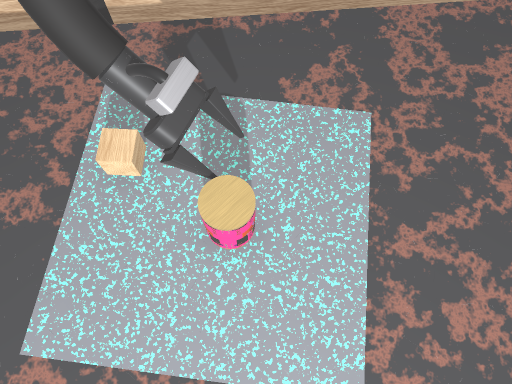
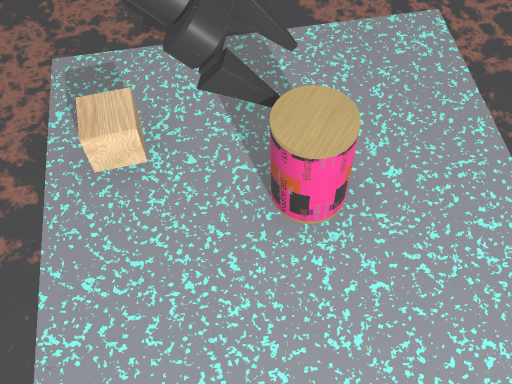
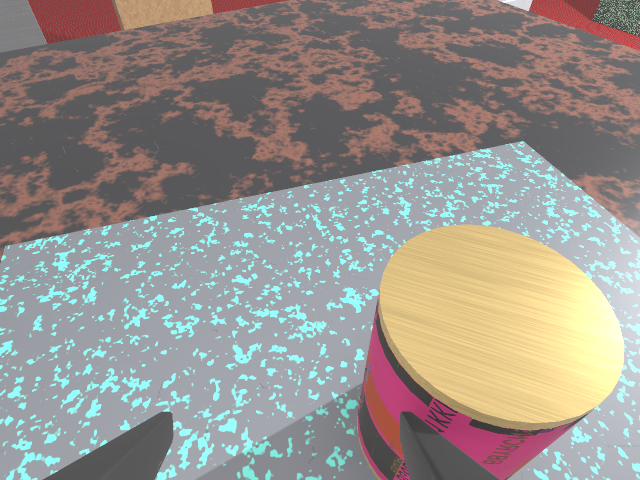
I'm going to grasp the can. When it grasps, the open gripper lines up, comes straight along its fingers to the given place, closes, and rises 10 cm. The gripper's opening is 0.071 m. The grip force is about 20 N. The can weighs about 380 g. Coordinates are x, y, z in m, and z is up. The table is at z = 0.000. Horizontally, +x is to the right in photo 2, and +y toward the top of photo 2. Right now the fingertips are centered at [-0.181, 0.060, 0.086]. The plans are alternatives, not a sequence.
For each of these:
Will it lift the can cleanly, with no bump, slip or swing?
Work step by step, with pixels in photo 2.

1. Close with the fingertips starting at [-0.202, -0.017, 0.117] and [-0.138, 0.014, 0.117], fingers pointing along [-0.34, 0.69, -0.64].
Open fingertips: [268, 120] and [344, 89]
Their height above the table: 0.117 m
Way in: clear.
Between the pads: nothing. They close 0.004 m to the side of it.
Answer: No.

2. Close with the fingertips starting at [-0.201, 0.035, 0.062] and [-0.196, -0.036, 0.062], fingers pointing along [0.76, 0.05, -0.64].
Open fingertips: [268, 114] and [275, 177]
Their height above the table: 0.062 m
Way in: clear.
The fingers overlap it by 0.007 m from their tips.
They only catch its edge, so the first finger pushes it aside.
Answer: No.
